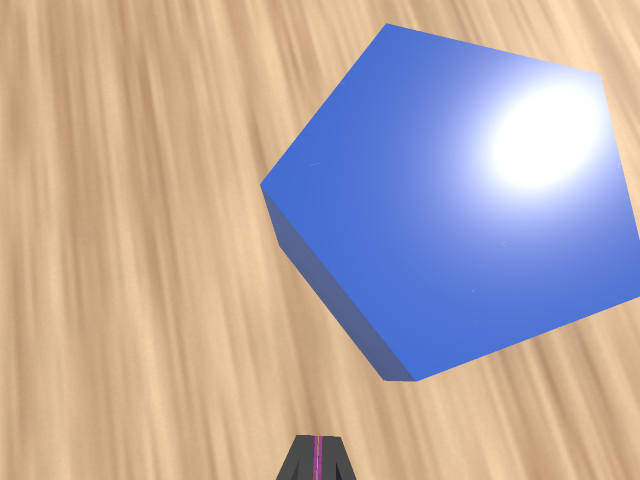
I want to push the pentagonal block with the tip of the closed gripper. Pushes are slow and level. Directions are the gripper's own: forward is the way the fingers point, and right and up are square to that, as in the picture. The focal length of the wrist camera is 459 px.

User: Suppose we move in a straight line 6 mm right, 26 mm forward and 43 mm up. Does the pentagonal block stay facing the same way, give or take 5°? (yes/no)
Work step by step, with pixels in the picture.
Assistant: The push goes from (318, 446) to (350, 228).
In the picture, it goes mostly up.
The center of mass is at (435, 216). Projected to the push's height, it's at (422, 234).
The push's line passes left of the center of mass.
Pushing up, left of the center of mass, turns it clockwise.
Answer: no

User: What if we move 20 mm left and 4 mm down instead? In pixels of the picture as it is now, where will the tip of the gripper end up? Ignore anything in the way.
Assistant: (225, 457)

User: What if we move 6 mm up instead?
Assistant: (319, 422)
